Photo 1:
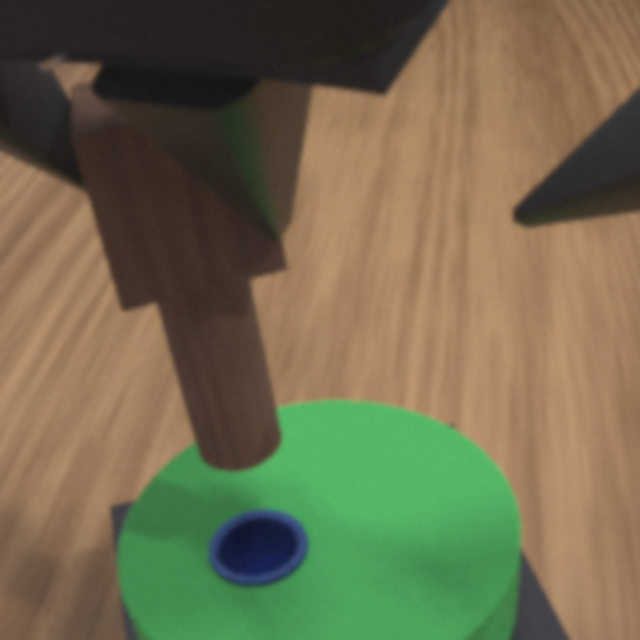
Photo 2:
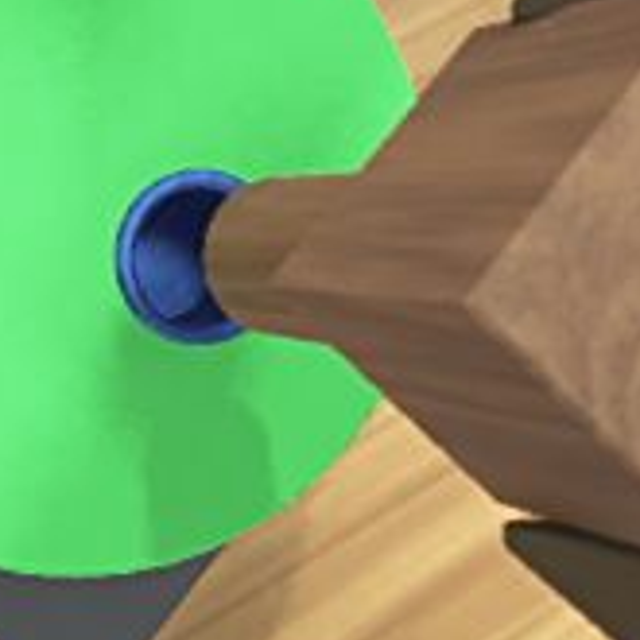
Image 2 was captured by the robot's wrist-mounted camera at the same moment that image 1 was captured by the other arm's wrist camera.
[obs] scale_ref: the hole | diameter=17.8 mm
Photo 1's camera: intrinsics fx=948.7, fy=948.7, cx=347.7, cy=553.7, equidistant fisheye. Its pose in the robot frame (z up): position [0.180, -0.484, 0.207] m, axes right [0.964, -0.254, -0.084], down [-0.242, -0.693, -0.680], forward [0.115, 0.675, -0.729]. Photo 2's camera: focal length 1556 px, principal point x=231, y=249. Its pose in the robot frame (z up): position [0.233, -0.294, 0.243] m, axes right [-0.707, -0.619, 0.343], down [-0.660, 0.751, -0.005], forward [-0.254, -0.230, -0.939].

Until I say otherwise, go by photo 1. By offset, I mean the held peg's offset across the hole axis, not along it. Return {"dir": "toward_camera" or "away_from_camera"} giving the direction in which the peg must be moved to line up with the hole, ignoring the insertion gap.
{"dir": "toward_camera"}
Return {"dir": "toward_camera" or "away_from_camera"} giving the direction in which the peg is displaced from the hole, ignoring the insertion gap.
{"dir": "away_from_camera"}
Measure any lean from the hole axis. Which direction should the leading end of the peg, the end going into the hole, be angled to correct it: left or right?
left
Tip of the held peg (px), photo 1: x=241, y=447
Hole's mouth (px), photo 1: x=257, y=543
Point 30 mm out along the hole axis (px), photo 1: x=234, y=439
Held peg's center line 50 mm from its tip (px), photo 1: x=188, y=228
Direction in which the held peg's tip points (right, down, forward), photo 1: [0.11, 0.68, 0.73]
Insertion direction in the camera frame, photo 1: [0.08, 0.68, 0.73]
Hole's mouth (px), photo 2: x=204, y=257
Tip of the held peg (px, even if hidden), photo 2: x=273, y=256
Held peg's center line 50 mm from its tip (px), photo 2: x=517, y=268
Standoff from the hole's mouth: 27 mm
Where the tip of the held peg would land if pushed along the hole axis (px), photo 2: x=194, y=256
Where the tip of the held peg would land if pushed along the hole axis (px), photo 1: x=260, y=539
